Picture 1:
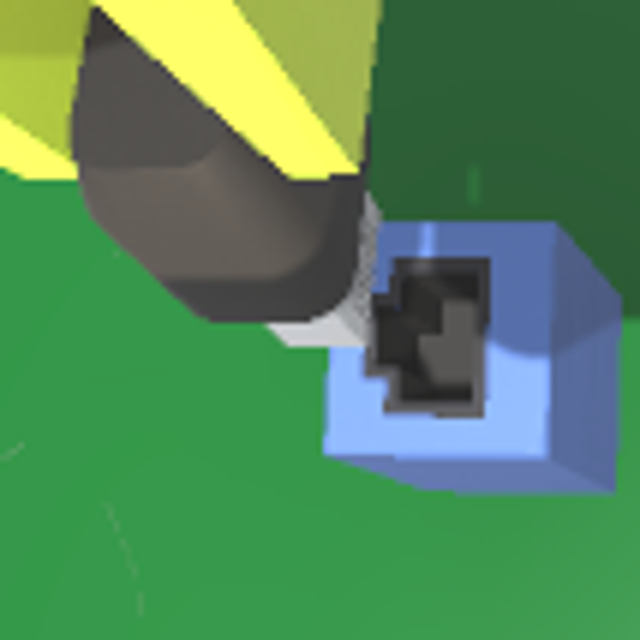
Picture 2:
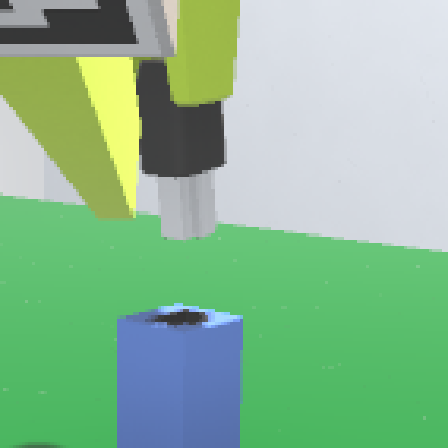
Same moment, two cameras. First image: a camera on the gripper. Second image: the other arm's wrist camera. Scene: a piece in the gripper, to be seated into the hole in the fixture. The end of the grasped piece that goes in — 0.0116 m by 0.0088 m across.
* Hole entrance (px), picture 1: (437, 337)
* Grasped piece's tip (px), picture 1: (335, 279)
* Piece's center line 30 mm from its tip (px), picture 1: (206, 125)
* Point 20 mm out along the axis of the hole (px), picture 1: (375, 296)
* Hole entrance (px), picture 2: (180, 317)
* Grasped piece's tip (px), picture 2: (189, 233)
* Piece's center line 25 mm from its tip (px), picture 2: (180, 124)
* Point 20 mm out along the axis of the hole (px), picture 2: (182, 234)
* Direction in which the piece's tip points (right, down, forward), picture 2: [0.04, 0.95, 0.32]
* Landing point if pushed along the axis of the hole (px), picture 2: (188, 320)
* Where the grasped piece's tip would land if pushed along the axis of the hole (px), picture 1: (403, 324)

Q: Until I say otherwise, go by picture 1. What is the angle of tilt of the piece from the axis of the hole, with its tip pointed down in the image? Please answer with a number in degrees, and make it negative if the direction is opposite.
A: 9

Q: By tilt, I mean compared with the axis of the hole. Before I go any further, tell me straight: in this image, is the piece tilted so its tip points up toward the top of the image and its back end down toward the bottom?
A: No

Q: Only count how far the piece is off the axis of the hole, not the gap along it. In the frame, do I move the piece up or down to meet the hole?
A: down

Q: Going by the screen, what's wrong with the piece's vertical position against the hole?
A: It's high

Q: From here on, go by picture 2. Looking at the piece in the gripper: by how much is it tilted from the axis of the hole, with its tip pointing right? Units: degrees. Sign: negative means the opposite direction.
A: 5

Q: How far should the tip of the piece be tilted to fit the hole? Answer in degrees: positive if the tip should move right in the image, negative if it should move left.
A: -5°
